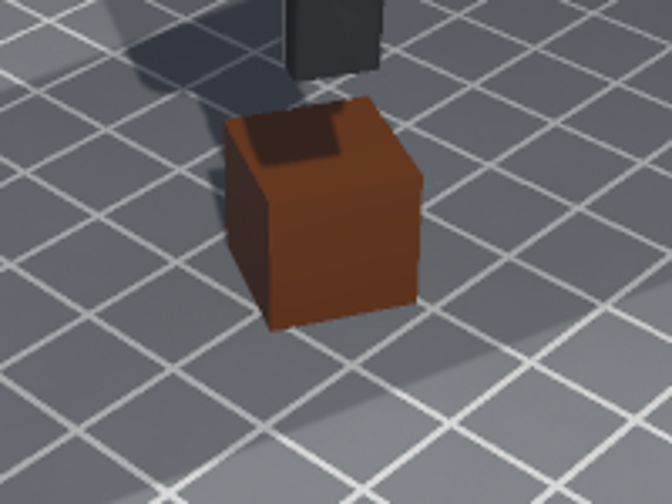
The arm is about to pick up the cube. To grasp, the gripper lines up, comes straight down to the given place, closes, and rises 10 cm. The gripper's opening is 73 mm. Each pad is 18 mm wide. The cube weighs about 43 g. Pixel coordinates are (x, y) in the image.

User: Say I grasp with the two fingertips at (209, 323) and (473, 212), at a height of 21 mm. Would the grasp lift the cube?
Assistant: No
